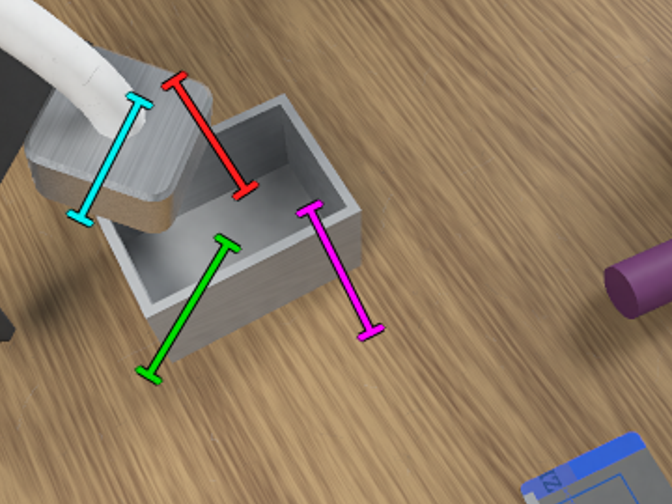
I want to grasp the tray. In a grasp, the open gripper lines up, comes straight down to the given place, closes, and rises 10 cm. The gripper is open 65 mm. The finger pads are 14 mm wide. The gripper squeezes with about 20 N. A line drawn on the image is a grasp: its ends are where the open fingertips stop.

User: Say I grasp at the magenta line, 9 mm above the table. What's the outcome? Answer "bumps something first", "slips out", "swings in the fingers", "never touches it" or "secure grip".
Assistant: bumps something first
